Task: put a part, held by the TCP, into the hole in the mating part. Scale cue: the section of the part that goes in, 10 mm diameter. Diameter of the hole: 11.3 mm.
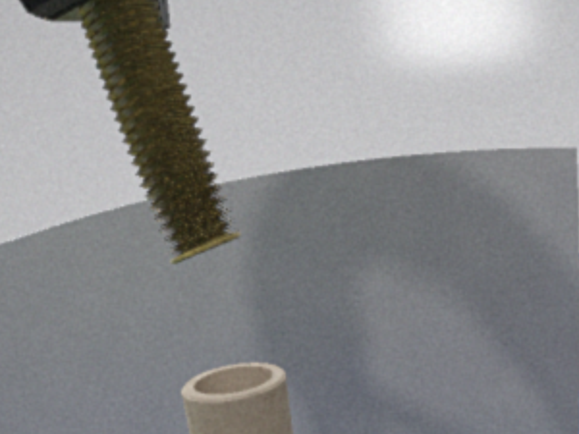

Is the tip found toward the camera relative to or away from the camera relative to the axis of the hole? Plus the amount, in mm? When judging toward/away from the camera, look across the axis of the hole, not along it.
toward, 2 mm
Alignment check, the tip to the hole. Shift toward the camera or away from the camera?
away
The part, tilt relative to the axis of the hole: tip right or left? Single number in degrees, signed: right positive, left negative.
13
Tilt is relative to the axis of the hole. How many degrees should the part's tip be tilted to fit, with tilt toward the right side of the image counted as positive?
-13°
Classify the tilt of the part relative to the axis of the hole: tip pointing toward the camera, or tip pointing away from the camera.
toward
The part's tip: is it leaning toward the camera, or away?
toward
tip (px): (206, 250)
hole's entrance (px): (233, 379)
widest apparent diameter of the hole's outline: 81 px
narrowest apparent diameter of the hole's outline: 25 px
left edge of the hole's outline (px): (193, 386)
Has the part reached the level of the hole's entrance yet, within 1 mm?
no
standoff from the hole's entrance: 19 mm
